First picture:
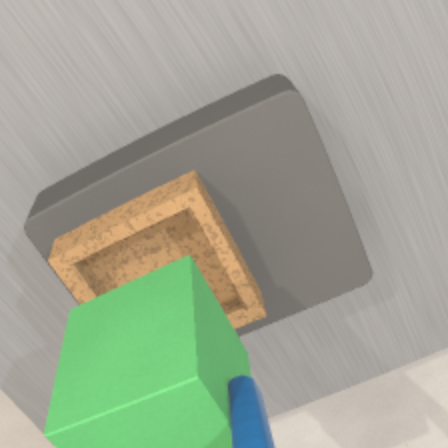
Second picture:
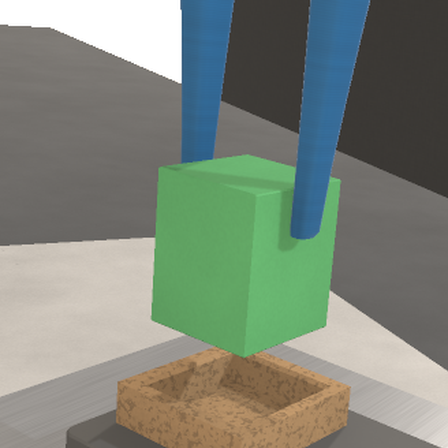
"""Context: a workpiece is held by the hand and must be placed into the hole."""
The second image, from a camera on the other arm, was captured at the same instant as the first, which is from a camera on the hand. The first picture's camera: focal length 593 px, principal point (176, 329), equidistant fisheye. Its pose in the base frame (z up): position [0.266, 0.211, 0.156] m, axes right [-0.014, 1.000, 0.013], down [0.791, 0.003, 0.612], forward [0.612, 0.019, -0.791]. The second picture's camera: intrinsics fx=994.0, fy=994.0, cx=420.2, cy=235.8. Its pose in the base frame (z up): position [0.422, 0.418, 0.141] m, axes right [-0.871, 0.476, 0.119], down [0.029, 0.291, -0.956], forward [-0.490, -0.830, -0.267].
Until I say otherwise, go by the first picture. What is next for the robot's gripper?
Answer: It's lined up and straight, so guide it straight in.

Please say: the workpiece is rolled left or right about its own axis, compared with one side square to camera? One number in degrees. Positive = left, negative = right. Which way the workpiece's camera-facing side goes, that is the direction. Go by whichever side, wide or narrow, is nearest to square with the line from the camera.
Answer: +29
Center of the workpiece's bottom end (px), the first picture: (161, 330)
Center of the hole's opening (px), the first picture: (160, 288)
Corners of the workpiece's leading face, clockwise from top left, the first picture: (70, 308), (190, 253), (247, 351), (137, 394)
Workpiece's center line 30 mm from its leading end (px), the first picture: (159, 432)
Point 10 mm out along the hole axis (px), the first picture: (160, 313)
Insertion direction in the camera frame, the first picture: [-0.01, -0.61, 0.79]
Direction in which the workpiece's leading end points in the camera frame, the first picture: [-0.01, -0.61, 0.79]
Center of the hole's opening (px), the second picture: (237, 384)
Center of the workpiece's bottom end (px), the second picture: (240, 324)
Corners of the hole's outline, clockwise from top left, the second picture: (145, 382), (234, 349), (325, 386), (240, 425)
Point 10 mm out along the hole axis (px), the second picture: (240, 345)
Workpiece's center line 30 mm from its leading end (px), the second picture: (249, 201)
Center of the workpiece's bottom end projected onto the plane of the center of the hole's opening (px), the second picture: (235, 384)
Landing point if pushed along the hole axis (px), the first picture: (161, 290)
